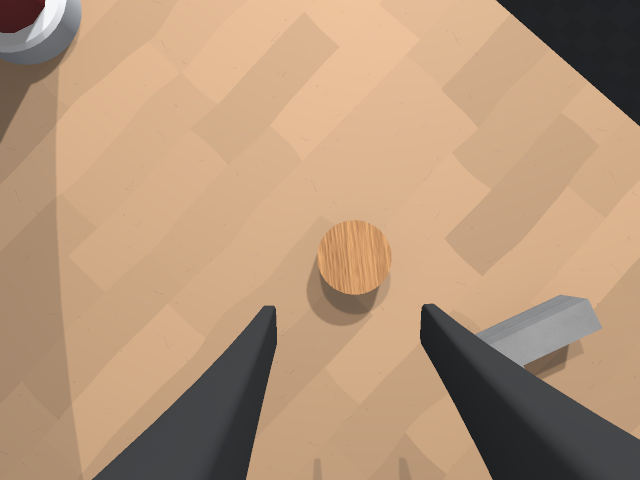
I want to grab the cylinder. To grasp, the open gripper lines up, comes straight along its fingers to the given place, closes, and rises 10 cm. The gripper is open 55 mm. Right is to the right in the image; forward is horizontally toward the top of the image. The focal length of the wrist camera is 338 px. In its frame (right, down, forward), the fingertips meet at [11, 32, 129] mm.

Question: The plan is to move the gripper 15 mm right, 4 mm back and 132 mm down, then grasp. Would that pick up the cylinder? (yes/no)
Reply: no

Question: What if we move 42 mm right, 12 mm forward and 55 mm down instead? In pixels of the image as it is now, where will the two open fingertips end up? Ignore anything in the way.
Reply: [367, 282] and [468, 281]

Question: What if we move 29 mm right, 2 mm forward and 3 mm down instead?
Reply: [351, 318] and [491, 316]

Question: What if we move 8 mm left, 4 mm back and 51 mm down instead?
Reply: [274, 313] and [377, 312]

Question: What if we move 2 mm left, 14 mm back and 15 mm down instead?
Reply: [276, 350] and [405, 348]

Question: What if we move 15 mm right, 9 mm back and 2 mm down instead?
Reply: [314, 348] and [457, 346]

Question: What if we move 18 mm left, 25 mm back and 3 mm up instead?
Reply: [227, 393] and [375, 392]

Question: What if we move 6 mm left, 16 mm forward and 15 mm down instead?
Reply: [267, 278] and [396, 277]

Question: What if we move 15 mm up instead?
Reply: [270, 332] and [433, 331]
